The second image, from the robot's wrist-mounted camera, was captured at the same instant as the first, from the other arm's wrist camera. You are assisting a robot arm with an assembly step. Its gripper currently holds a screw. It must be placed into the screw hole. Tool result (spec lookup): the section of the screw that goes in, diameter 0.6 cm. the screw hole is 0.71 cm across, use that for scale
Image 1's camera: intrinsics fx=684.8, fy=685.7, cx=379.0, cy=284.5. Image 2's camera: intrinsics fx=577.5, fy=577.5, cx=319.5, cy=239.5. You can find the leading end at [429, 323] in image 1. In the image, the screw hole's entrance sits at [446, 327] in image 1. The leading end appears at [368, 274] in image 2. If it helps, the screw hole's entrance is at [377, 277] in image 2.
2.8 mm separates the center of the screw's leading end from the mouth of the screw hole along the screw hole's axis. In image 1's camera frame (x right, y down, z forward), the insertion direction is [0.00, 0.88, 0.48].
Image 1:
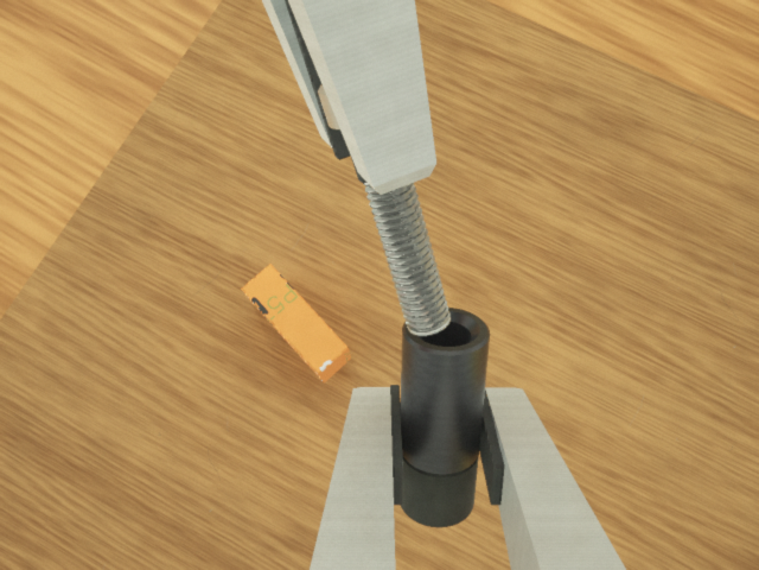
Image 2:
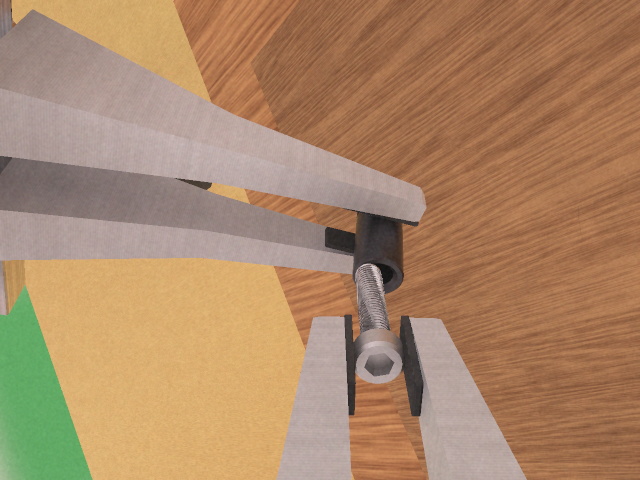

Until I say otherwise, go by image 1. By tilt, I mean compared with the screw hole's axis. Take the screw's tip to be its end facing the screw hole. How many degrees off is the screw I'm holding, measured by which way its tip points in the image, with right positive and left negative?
15.6°

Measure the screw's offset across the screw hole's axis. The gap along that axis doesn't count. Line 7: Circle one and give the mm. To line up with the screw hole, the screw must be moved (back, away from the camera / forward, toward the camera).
Back, away from the camera, 3 mm

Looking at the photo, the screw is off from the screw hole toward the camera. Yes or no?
Yes

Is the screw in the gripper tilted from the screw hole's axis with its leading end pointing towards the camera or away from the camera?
away
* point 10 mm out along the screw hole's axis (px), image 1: [449, 262]
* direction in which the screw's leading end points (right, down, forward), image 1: [0.27, 0.84, 0.47]
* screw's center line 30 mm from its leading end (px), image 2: [377, 354]
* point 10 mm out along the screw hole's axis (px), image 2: [377, 308]
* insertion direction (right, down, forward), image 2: [0.09, -0.64, 0.76]
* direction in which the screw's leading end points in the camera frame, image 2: [0.02, -0.42, 0.91]
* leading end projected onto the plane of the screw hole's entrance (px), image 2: [368, 266]
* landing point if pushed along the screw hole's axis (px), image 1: [428, 341]
